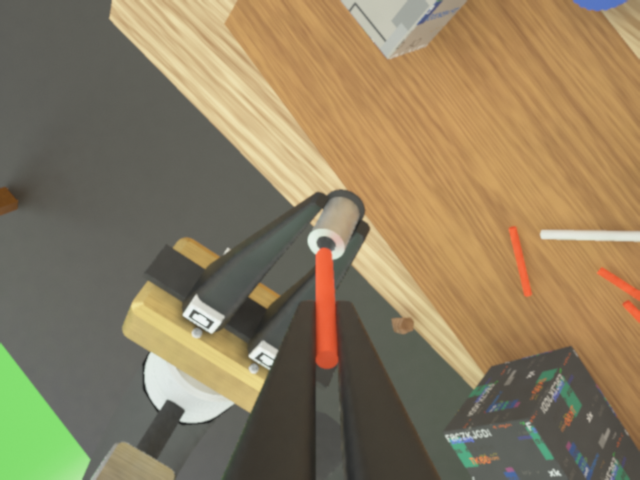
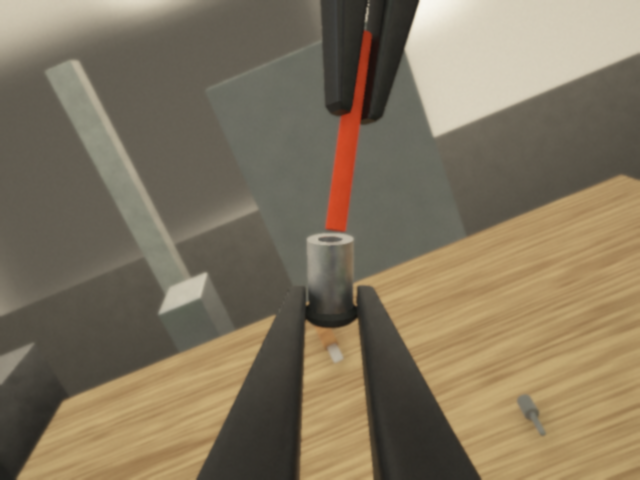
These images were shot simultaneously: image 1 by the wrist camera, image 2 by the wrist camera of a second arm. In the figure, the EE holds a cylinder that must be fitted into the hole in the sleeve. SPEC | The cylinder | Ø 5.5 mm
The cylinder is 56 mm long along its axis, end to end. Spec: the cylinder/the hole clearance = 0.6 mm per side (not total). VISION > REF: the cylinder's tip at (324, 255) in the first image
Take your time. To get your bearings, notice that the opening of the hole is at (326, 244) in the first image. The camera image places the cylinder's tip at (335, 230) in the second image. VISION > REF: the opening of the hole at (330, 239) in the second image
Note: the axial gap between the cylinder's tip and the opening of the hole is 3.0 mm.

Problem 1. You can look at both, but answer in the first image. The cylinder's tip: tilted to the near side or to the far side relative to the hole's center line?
Far side
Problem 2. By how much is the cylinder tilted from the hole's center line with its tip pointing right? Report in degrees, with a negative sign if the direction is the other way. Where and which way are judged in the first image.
-12
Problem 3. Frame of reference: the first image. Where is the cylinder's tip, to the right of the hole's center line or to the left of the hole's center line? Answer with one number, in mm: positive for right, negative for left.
1.1
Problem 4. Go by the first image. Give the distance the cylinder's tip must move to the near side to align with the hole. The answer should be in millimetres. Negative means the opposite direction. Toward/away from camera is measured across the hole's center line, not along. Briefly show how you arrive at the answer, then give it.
The first image: tip at (324, 255), hole at (326, 244)
The second image: tip at (335, 230), hole at (330, 239)
Let g be the gap along the axis, d the offset away from the first image's camera, and s the offset to the right in the first image
s ≈ 1.1 mm
In the first image it looks 3.6 mm out along the axis: 0.67 g + 0.74 d = 3.6
In the second image it looks 2.4 mm out along the axis: 0.97 g - 0.25 d + 0.05 s = 2.4
Solving: g = 3.0 mm, d = 2.2 mm
=> 2.2
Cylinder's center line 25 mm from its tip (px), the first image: (325, 294)
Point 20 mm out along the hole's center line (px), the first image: (307, 282)
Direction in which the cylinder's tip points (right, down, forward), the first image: [-0.01, -0.44, 0.90]
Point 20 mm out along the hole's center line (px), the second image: (329, 167)
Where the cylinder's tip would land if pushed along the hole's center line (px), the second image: (335, 240)
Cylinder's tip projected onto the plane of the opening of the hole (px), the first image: (326, 250)
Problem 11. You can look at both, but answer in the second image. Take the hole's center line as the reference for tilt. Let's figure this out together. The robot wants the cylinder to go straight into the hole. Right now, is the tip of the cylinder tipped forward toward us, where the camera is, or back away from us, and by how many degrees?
Forward toward us, 20 degrees.
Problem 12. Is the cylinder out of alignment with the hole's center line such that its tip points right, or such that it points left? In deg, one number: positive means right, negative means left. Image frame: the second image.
-8
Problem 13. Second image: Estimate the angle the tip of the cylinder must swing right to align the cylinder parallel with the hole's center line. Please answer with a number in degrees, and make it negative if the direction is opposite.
8
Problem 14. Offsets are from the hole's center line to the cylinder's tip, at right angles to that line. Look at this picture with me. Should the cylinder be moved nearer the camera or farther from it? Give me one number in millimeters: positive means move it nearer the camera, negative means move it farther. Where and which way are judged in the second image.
-1.9 mm
